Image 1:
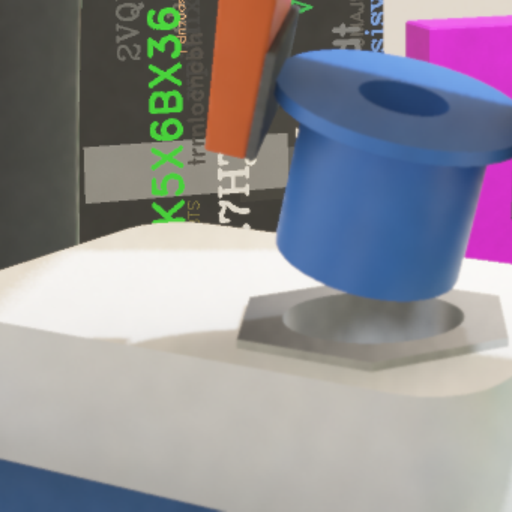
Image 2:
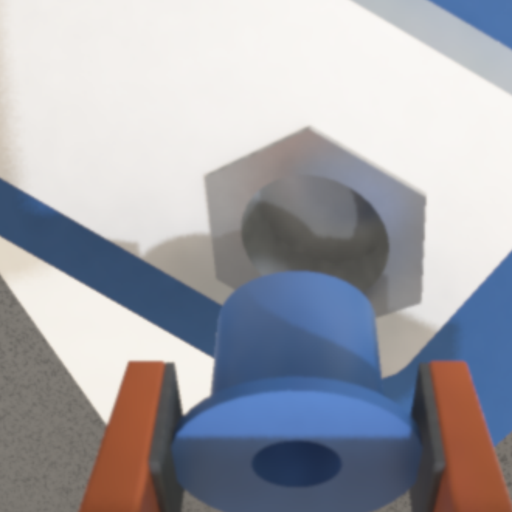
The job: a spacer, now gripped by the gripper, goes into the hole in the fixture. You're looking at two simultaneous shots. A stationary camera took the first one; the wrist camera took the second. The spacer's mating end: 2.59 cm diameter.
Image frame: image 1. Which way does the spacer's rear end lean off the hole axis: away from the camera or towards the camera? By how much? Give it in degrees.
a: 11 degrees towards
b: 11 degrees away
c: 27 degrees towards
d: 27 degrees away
a
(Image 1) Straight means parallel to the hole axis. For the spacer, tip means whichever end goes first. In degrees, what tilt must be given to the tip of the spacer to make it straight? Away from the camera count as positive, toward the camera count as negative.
-11°
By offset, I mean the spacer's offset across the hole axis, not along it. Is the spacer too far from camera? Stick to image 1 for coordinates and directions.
No
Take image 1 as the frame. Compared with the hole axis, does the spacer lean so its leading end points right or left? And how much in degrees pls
Left, 12 degrees
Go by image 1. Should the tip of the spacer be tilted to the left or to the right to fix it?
The tip should be tilted to the right.
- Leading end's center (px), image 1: [367, 255]
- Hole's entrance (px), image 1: [373, 316]
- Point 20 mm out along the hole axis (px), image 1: [372, 180]
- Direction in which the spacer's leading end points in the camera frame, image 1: [-0.21, 0.93, 0.31]
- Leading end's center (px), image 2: [297, 324]
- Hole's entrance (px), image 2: [313, 241]
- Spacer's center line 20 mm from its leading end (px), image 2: [296, 439]
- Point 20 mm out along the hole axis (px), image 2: [285, 318]
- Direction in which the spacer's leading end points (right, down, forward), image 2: [0.00, -0.59, 0.80]
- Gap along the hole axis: 11.3 mm
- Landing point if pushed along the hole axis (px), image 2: [311, 282]
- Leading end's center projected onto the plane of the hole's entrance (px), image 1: [368, 334]
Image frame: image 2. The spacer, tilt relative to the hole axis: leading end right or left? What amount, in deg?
Left, 15 degrees
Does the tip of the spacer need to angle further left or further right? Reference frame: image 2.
Further right
